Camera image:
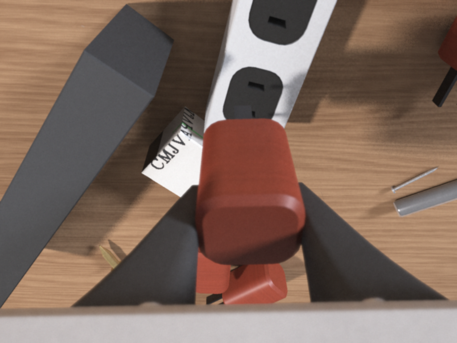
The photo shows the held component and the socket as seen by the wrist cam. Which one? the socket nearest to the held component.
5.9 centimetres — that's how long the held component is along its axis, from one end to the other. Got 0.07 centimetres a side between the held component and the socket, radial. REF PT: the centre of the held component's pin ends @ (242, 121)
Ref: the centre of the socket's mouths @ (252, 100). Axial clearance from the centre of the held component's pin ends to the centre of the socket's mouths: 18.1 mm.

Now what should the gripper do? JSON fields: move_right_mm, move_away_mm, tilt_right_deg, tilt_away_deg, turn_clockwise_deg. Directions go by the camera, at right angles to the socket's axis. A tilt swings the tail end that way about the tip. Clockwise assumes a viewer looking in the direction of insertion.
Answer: {"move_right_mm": 4.9, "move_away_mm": 0.4, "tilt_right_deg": 1, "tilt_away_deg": 0, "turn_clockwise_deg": 16}
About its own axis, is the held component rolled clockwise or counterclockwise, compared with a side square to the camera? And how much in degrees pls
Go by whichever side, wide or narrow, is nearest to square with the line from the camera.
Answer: 3.0° clockwise
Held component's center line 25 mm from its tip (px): (245, 159)
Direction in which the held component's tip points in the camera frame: [0.00, -0.61, 0.79]
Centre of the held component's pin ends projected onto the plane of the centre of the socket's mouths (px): (240, 100)
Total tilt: 0.7°
